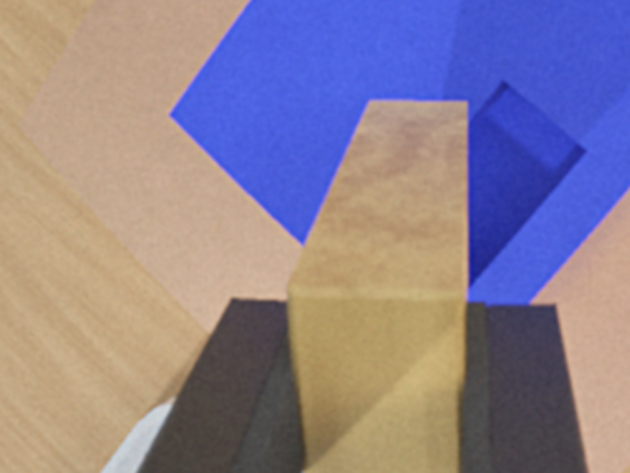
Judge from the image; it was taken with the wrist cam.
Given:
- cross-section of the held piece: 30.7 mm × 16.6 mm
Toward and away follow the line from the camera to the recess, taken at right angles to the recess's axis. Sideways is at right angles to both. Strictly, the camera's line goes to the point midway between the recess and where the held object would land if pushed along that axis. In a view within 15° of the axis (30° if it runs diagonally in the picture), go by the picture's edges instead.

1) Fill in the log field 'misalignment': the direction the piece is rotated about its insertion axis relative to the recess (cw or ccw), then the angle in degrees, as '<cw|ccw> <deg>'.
ccw 38
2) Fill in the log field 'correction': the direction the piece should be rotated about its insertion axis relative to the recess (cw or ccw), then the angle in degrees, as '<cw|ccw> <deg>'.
cw 38
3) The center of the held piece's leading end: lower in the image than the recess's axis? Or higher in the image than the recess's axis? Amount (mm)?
Higher, 5.7 mm
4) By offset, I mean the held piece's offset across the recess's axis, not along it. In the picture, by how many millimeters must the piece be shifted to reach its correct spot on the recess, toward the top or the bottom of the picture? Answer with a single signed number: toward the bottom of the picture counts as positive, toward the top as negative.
+5.7 mm
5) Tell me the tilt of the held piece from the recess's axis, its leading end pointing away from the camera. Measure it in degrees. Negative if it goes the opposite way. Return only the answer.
6
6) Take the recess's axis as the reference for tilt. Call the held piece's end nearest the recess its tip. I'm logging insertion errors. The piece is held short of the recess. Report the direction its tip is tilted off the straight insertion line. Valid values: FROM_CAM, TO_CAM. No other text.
FROM_CAM
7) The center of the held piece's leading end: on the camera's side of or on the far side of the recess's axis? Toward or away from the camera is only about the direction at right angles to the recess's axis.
Far side
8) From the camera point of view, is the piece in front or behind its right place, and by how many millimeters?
Behind, 8.5 mm
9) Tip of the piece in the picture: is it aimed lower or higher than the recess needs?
higher
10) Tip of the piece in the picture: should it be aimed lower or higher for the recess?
lower
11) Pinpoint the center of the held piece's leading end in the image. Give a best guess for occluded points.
[419, 185]
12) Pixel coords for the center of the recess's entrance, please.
[485, 186]
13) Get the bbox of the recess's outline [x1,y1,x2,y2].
[388, 79, 587, 289]
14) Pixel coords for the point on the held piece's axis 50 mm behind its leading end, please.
[397, 319]
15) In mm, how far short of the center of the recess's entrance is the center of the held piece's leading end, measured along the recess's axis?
Hard to tell when looking along the axis: about 0 to 10 mm. A look from the side would help.
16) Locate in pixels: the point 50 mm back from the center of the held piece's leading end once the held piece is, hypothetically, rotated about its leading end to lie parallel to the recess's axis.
[303, 238]
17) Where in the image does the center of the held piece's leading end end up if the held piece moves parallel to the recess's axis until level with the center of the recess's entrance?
[430, 180]
